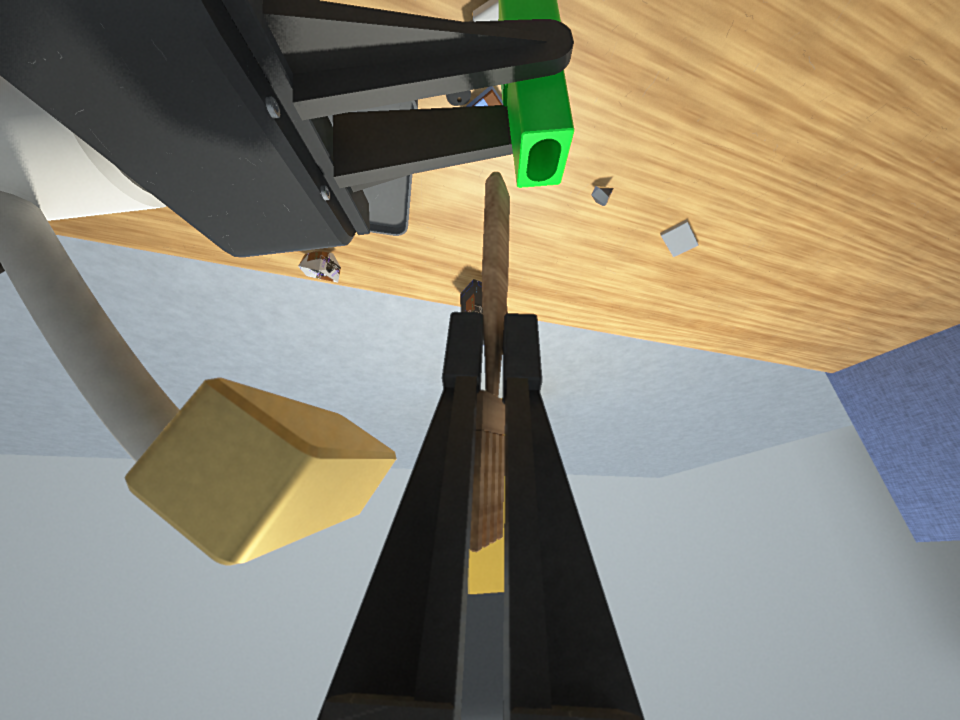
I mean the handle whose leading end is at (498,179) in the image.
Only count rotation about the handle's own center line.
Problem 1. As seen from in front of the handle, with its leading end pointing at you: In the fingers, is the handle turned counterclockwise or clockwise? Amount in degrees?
clockwise, 20 degrees

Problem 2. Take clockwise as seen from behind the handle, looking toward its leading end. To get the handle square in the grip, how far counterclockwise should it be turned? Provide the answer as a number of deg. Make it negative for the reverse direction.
-20

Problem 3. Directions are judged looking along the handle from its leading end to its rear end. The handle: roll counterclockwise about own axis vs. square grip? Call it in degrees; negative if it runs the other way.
-20

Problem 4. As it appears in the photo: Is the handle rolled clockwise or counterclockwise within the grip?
counterclockwise
